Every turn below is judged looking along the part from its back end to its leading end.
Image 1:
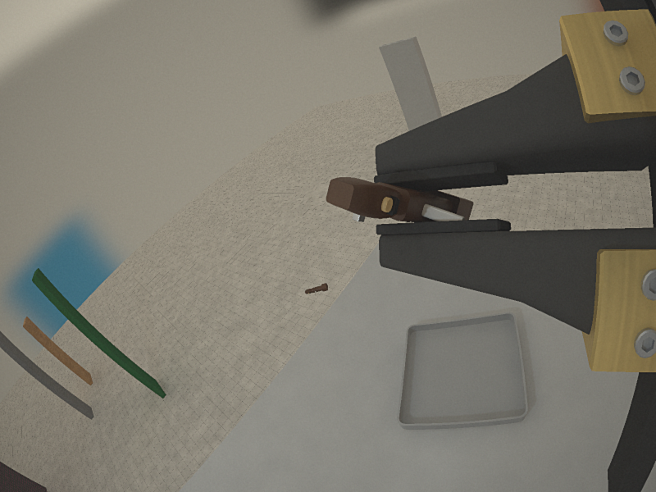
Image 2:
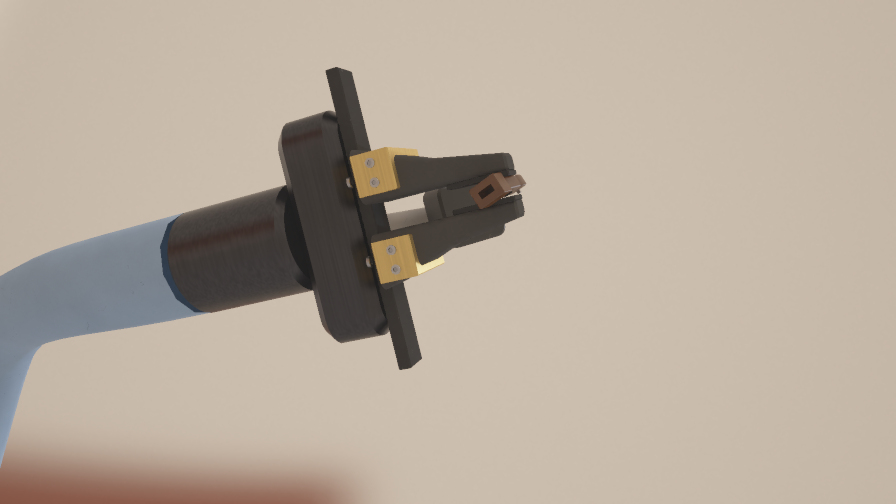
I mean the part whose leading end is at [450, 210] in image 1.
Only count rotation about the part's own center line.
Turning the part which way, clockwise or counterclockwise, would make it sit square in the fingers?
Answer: Counterclockwise
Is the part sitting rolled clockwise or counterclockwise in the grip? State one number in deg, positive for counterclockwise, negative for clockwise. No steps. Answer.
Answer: -21
